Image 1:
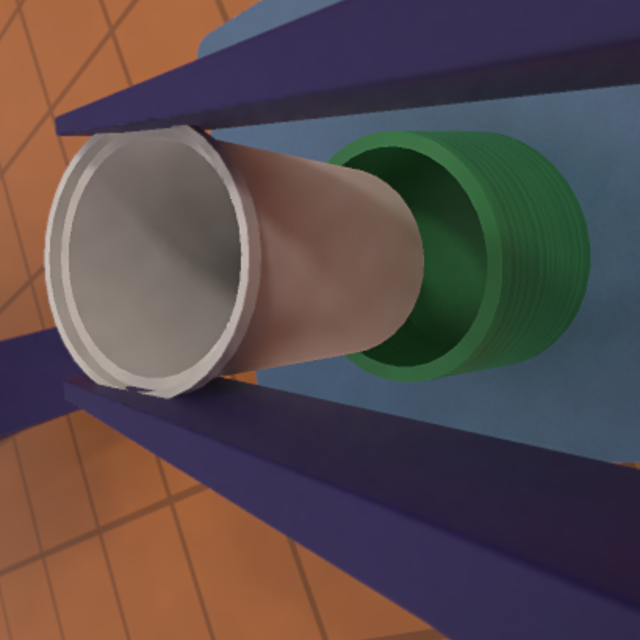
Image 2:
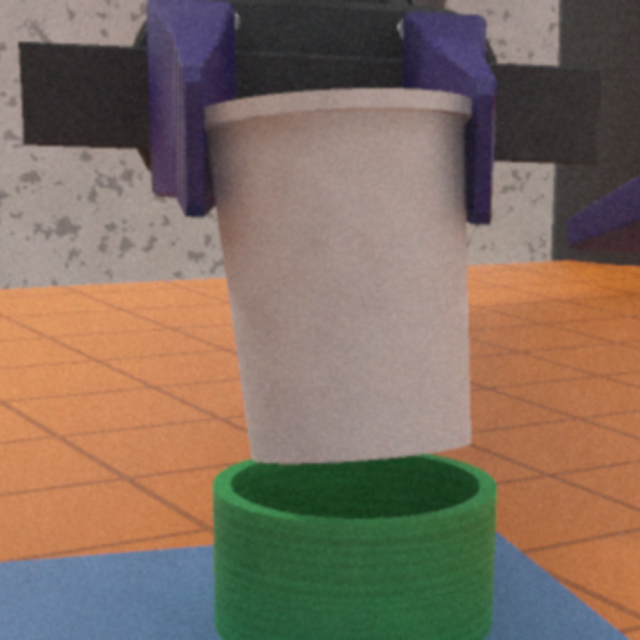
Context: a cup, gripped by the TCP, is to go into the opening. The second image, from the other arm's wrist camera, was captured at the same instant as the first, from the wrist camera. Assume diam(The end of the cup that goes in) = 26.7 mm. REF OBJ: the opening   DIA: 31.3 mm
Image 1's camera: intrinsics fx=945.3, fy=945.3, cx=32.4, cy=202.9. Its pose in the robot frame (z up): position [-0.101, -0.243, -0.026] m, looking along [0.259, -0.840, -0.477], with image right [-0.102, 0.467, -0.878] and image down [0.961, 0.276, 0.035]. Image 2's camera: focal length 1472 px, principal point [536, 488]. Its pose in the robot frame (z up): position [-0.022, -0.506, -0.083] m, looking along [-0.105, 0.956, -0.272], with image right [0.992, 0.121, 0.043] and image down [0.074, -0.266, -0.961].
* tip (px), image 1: [336, 260]
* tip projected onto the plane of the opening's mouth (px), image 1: [363, 257]
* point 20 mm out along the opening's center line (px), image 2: [358, 325]
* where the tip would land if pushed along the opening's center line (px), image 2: [361, 492]

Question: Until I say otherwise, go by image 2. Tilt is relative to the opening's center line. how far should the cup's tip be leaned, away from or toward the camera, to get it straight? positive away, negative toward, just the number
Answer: +10°

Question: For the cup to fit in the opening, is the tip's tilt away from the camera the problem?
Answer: No

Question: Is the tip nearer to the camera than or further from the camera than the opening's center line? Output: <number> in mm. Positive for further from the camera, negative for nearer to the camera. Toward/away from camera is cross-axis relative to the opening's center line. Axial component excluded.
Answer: -4.6

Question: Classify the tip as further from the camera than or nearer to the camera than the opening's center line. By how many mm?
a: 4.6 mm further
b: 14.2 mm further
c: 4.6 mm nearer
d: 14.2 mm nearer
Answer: c

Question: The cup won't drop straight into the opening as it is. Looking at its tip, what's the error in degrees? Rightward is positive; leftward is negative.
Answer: +5°
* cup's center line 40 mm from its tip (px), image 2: [335, 117]
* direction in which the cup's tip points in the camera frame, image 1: [0.78, 0.05, 0.62]
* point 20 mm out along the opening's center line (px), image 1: [283, 265]
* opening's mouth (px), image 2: [356, 482]
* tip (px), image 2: [362, 450]
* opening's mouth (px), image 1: [388, 256]

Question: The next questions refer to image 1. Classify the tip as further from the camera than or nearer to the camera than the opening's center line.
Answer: further

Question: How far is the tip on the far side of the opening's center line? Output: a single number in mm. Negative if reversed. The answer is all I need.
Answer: 4.7

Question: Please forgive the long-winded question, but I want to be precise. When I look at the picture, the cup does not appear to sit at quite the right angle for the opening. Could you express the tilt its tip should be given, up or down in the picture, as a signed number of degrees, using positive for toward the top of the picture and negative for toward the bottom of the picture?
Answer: +4°

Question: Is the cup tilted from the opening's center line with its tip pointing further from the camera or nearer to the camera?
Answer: further

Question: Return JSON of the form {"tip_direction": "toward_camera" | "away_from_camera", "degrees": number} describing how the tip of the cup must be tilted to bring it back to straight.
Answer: {"tip_direction": "toward_camera", "degrees": 10}
